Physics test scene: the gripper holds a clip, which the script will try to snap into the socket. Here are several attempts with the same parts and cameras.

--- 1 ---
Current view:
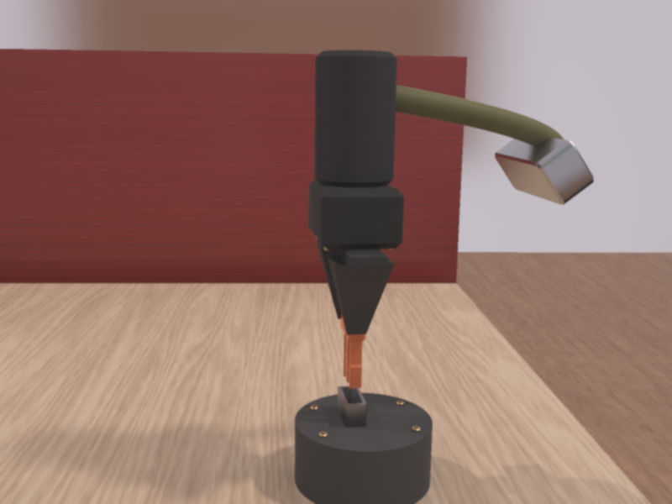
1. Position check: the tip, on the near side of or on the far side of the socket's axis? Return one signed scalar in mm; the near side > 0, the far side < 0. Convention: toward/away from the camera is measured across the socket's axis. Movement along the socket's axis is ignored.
0.0

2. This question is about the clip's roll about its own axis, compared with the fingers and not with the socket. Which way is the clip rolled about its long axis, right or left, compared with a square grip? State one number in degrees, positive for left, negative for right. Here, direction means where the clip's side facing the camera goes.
0

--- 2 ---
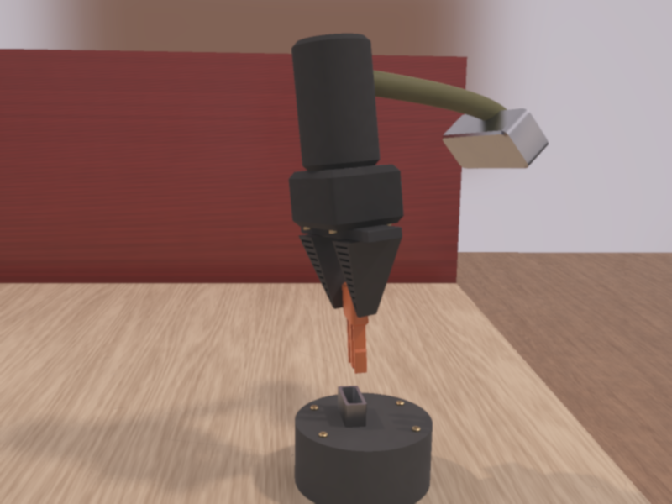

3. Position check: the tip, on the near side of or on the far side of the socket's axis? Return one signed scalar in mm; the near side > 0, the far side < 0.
-1.1

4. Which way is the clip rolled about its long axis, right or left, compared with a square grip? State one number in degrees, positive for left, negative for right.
16

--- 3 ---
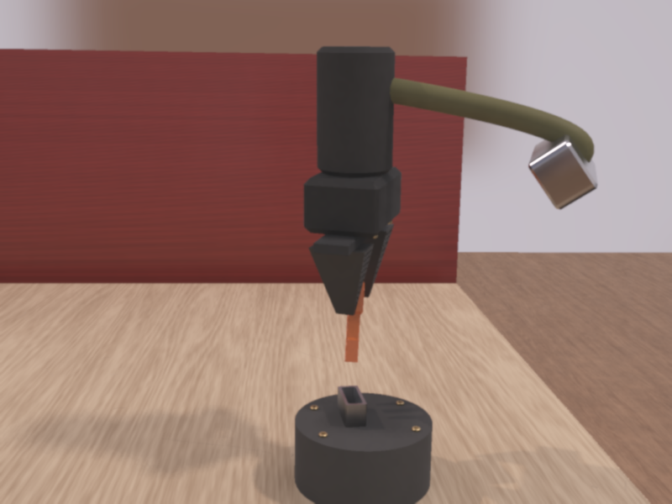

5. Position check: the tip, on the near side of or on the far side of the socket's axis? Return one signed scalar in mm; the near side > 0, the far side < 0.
-14.1

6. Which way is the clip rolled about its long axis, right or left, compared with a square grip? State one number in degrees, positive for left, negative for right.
-19

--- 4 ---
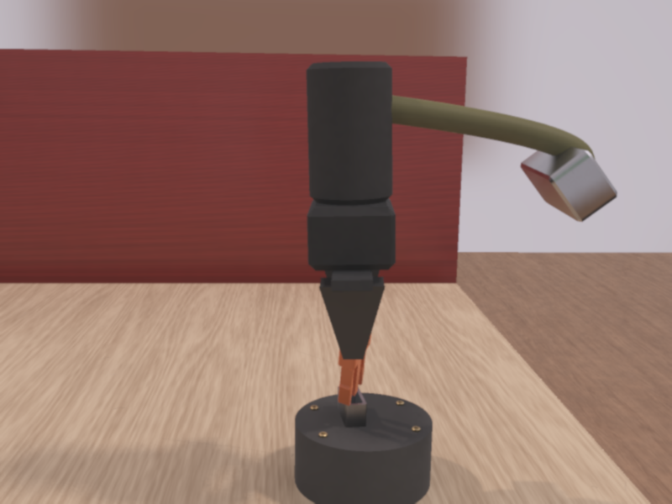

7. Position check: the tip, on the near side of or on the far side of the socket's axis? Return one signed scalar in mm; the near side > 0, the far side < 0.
6.3

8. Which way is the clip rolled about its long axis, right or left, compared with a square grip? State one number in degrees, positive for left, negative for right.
20

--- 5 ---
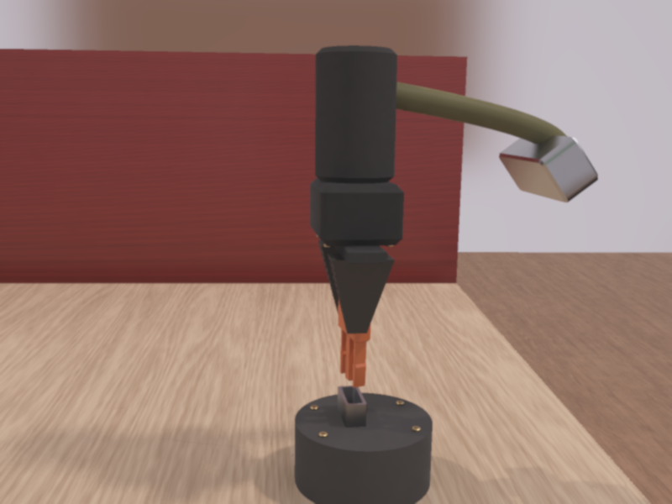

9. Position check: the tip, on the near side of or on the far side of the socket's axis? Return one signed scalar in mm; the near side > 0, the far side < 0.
0.6

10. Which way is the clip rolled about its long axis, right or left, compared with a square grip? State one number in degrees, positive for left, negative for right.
-15

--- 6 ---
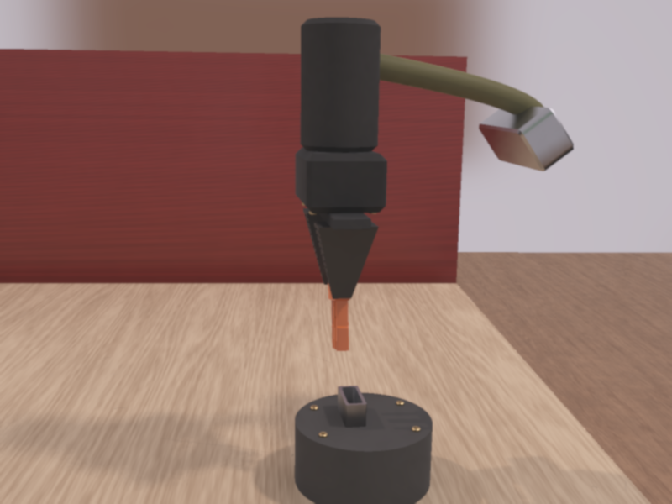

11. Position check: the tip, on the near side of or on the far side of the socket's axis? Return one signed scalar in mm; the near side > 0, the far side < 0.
-3.6

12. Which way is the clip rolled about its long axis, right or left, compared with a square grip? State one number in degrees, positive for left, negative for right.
1

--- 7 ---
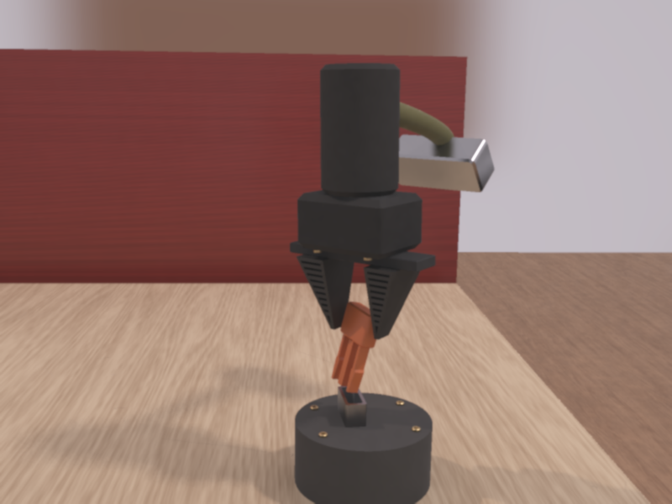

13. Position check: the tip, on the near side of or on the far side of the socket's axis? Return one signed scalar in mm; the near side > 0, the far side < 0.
-6.7

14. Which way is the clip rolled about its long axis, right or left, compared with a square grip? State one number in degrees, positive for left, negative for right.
23

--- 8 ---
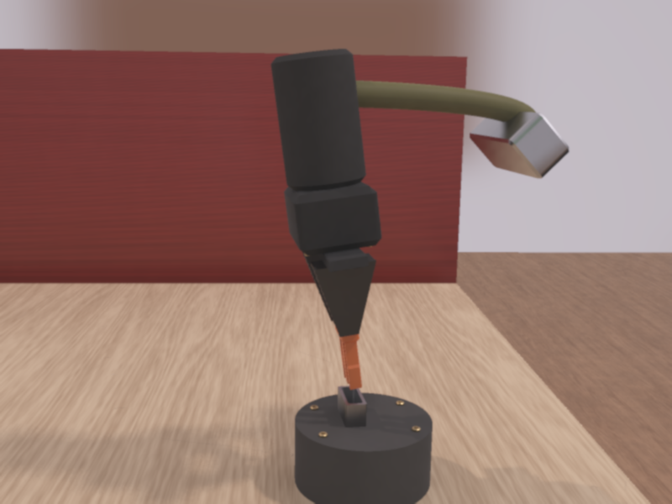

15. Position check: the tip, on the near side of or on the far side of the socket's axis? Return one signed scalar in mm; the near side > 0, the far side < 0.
2.3

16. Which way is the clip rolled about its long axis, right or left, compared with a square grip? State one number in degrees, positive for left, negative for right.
0
